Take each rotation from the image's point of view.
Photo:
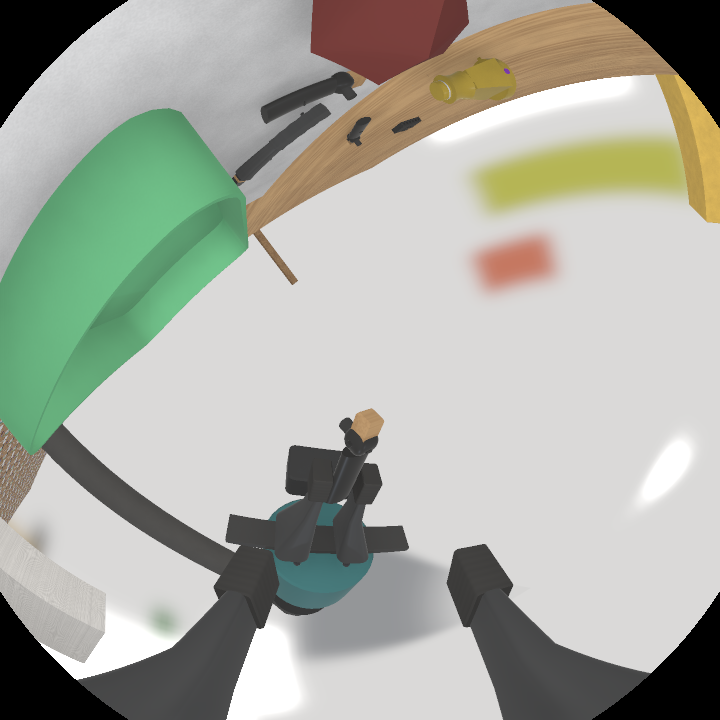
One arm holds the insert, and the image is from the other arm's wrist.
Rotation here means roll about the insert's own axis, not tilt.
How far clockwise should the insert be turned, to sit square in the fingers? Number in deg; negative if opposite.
32
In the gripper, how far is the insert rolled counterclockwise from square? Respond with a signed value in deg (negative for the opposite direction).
32
